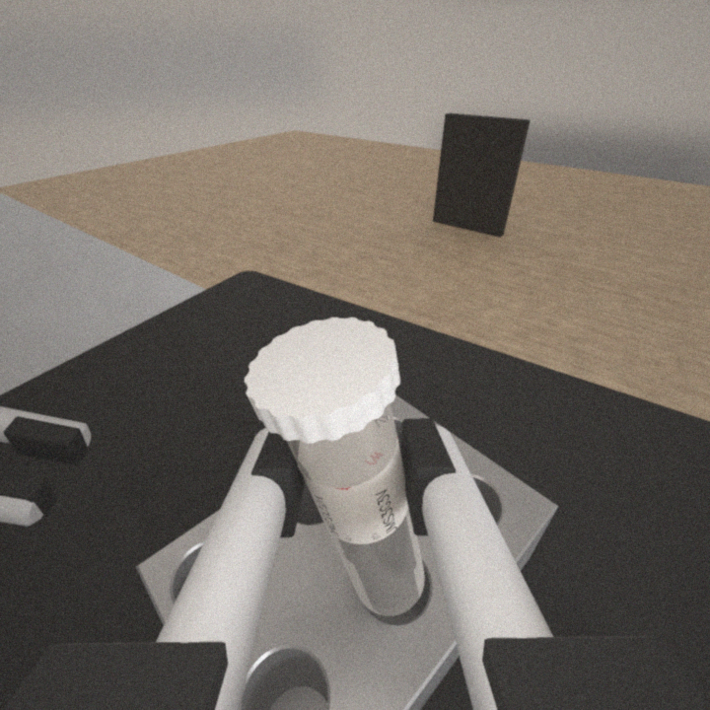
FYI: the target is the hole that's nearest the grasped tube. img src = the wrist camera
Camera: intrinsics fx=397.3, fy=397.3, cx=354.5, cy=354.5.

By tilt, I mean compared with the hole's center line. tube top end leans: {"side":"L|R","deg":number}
{"side":"L","deg":11}
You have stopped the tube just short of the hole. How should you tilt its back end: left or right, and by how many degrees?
Right, 11°
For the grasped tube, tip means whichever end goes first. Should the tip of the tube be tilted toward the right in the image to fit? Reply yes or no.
no
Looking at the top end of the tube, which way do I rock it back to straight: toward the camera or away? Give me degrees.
Away from the camera, 2°
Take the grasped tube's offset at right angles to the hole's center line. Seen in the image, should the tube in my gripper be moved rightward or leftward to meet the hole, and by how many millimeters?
Rightward, 2.1 mm
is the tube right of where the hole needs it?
no
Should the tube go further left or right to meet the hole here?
right
